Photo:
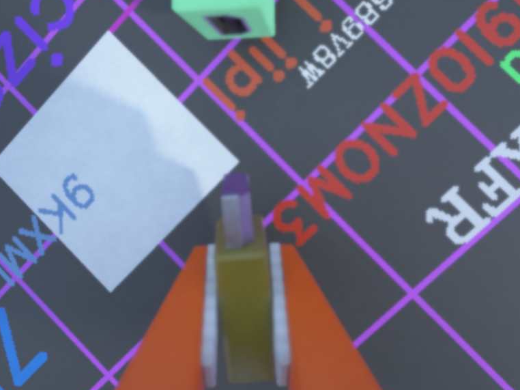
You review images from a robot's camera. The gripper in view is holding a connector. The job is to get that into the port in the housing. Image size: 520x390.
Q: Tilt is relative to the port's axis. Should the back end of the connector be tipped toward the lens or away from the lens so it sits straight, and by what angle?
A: Toward the lens, 10°
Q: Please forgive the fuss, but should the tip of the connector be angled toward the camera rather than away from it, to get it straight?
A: No
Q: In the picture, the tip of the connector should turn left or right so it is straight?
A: right
